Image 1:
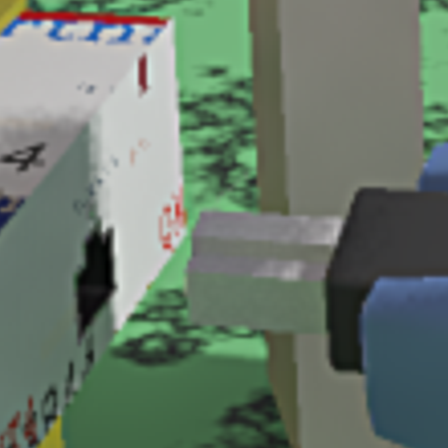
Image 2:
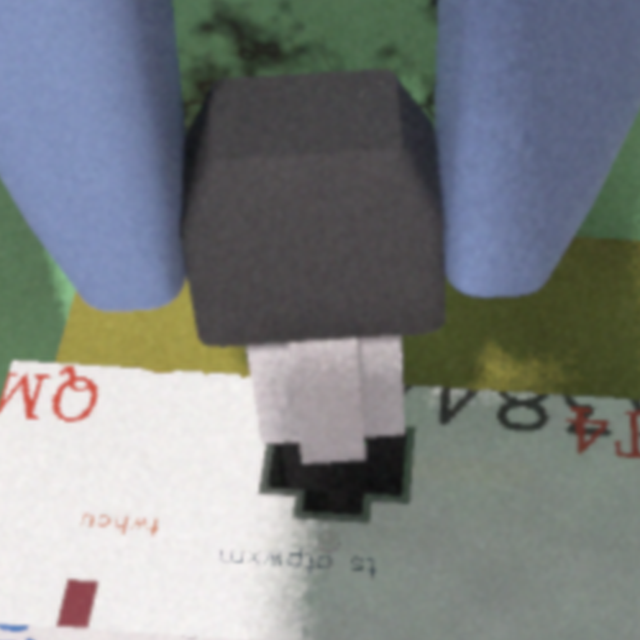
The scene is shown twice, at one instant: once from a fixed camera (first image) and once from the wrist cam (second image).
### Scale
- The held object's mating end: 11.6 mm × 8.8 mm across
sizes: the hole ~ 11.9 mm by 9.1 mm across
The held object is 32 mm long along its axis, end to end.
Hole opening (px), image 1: (95,283)
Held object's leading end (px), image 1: (199,266)
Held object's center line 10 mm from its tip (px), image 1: (294,274)
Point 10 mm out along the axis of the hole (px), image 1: (186,291)
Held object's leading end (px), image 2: (331,408)
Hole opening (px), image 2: (338,460)
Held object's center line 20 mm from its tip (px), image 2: (316,239)
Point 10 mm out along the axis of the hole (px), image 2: (336,390)
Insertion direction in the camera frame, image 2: [-0.02, 0.71, 0.70]
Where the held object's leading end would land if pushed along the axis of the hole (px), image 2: (333,487)
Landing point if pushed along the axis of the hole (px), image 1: (93,257)
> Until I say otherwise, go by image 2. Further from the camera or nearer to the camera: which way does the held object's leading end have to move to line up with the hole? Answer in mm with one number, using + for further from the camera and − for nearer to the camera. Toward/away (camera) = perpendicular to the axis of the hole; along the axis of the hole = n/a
2.9
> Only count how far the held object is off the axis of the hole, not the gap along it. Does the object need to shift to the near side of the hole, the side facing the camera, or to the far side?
far
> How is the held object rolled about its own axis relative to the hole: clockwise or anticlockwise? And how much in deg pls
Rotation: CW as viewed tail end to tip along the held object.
Anticlockwise, 8°
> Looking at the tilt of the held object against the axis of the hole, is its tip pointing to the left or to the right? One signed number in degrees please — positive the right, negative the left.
2
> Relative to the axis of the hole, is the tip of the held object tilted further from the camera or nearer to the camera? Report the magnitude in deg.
Nearer, 1°
